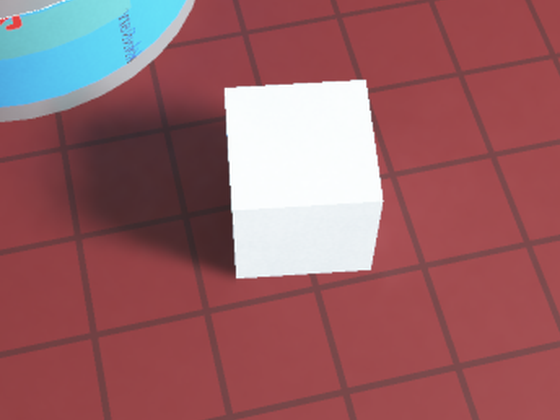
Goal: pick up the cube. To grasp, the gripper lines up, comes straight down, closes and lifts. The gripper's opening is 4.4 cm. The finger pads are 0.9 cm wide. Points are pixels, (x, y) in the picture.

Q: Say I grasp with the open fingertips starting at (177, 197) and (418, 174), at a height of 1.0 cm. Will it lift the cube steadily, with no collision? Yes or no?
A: Yes
